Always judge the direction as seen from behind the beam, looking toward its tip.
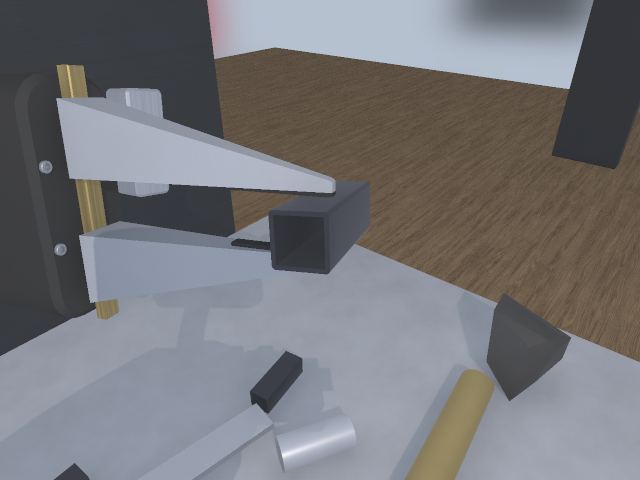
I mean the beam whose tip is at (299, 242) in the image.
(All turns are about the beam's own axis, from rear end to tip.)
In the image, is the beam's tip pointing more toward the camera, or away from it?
Toward

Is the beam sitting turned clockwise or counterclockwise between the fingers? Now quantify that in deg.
Clockwise, 2°
